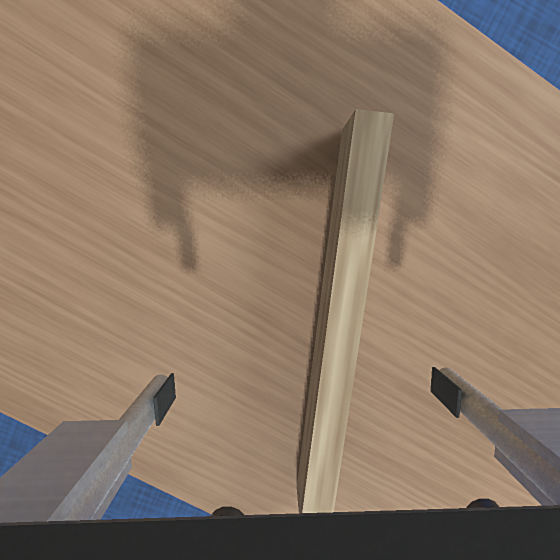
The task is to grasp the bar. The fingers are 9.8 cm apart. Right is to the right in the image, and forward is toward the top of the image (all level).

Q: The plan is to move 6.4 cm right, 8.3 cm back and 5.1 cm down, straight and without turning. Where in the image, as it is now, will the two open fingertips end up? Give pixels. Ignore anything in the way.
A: (318, 470) and (479, 465)

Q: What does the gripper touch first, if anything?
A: The bar
